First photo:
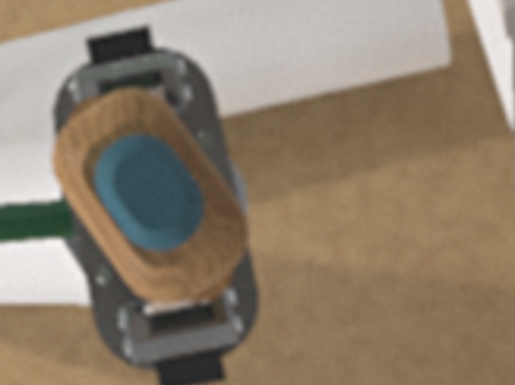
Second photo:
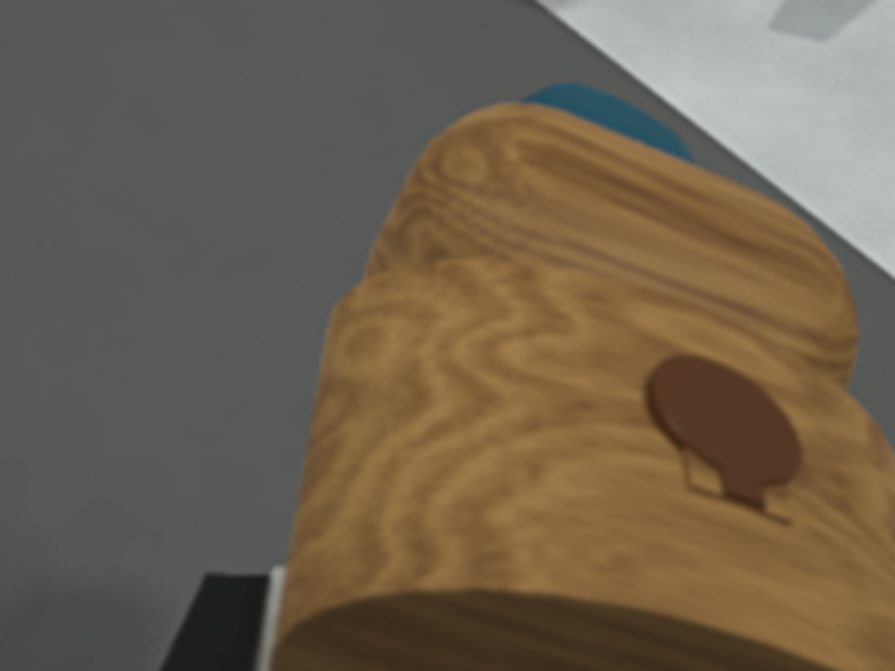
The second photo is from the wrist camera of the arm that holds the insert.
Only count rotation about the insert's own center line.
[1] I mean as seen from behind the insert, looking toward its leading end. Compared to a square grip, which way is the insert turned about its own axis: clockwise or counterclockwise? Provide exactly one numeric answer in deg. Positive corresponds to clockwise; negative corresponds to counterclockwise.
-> 23.5
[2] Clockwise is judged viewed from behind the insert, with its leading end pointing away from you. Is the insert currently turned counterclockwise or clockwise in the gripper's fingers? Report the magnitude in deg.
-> clockwise, 23.5 degrees
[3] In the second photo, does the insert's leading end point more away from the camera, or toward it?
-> away
